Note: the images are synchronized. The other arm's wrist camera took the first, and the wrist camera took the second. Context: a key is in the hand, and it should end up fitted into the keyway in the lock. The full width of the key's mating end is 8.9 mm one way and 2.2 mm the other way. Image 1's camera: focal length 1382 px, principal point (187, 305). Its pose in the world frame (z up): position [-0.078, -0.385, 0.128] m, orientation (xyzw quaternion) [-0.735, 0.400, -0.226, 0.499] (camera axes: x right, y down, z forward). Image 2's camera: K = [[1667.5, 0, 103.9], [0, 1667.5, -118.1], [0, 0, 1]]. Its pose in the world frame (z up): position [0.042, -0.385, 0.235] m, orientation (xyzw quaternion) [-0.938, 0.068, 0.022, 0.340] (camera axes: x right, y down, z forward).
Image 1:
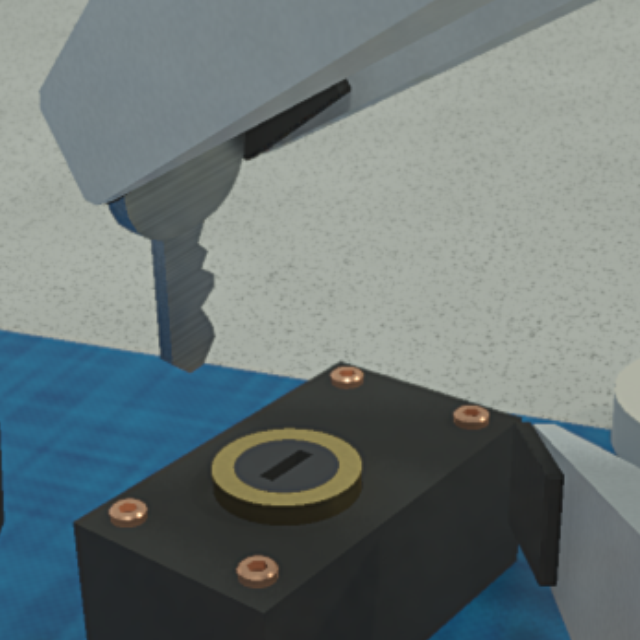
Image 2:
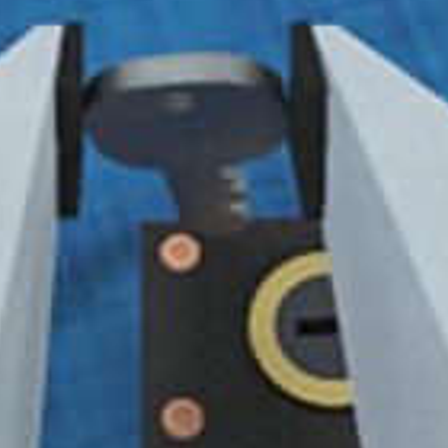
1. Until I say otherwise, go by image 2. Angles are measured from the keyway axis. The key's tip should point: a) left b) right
a
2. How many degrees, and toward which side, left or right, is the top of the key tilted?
5 degrees, left
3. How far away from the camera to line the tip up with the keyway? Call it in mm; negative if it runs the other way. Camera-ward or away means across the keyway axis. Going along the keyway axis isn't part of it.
-3.9
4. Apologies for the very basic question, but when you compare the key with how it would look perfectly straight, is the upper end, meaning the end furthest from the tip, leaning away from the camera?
No
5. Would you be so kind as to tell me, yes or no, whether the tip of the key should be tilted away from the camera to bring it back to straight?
No
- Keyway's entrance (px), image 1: (286, 465)
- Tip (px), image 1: (190, 366)
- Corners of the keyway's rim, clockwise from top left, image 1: (258, 476), (299, 449), (313, 454), (272, 481)
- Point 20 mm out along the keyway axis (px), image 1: (280, 336)
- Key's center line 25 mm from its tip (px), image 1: (179, 195)
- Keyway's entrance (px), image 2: (331, 326)
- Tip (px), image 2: (222, 226)
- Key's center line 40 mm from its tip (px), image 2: (175, 80)
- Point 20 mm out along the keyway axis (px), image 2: (333, 255)
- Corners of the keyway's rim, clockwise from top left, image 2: (295, 318), (365, 316), (367, 334), (296, 336)
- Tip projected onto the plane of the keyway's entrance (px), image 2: (227, 297)
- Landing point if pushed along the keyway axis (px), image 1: (200, 495)
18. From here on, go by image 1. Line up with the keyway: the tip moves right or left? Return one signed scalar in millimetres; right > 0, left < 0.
12.2
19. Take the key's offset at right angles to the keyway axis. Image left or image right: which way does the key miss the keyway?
Image left
